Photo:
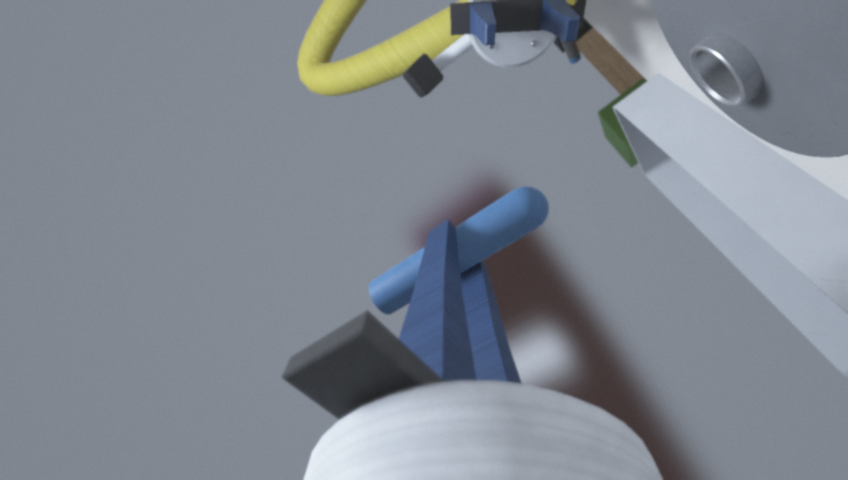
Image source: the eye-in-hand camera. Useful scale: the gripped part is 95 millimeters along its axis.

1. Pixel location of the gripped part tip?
(545, 196)
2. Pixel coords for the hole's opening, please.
(714, 78)
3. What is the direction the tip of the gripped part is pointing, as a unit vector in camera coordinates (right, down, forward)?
[0.79, -0.51, -0.34]
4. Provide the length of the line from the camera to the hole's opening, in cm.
17.1 cm
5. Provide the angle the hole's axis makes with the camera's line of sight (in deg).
70.3
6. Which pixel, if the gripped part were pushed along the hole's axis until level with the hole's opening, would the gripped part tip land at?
(708, 83)
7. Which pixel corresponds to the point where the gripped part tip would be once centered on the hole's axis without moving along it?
(543, 196)
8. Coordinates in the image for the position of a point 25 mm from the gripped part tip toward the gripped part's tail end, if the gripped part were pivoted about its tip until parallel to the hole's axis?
(498, 229)
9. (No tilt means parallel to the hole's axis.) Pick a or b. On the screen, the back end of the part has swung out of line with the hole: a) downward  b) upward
b
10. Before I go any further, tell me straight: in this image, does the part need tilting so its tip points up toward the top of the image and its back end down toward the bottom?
Yes
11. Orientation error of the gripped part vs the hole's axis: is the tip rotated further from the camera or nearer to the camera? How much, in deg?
3.0° further
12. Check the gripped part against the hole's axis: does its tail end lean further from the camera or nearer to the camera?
nearer
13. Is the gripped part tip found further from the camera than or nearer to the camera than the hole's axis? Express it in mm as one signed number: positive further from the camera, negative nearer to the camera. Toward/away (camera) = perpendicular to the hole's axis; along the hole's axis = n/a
7
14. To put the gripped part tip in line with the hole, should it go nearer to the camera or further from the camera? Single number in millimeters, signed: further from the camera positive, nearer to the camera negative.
-7
